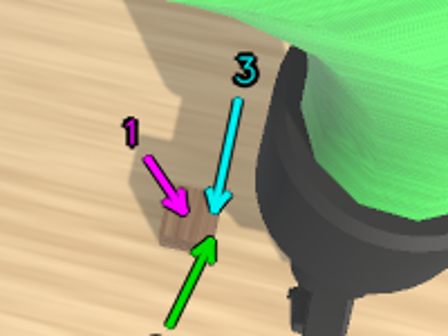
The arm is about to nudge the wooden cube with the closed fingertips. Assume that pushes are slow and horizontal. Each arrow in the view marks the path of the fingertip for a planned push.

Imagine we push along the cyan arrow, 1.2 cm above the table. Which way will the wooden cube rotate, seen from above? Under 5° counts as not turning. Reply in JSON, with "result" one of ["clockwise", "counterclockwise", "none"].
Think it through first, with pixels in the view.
The push goes from (238, 100) to (214, 210).
In the view, it goes mostly down.
The center of mass is at (190, 220).
The push's line passes right of the center of mass.
Pushing down, right of the center of mass, turns it clockwise.
Answer: {"result": "clockwise"}
